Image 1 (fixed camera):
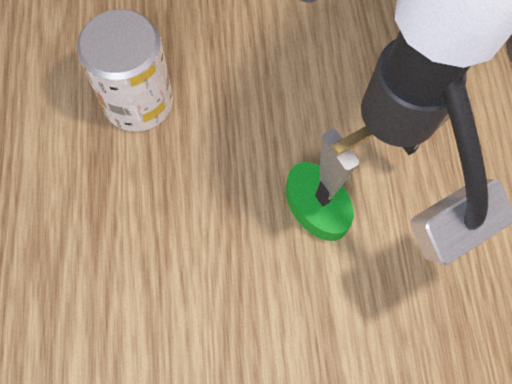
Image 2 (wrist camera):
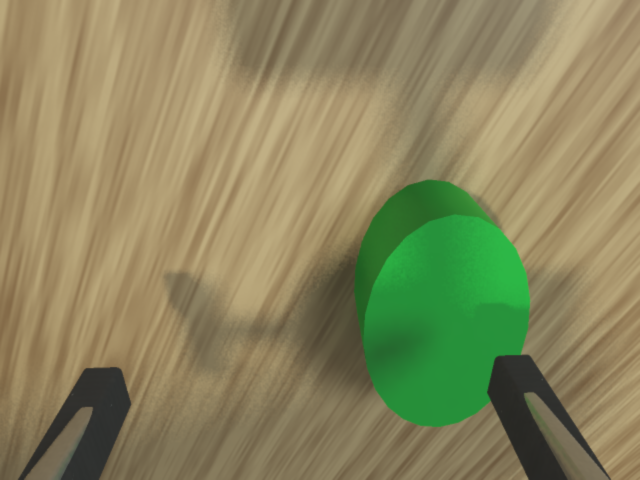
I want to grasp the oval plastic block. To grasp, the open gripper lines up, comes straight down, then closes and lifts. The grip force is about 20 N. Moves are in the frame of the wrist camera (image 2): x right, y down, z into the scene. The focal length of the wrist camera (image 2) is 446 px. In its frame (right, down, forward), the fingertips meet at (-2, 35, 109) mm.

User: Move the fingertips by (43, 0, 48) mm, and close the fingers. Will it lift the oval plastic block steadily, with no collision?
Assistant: Yes.

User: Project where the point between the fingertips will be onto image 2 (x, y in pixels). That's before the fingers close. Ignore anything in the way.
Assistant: (436, 338)

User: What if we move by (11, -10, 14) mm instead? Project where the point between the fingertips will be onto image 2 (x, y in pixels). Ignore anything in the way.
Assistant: (349, 327)

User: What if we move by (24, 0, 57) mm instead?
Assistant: (379, 332)
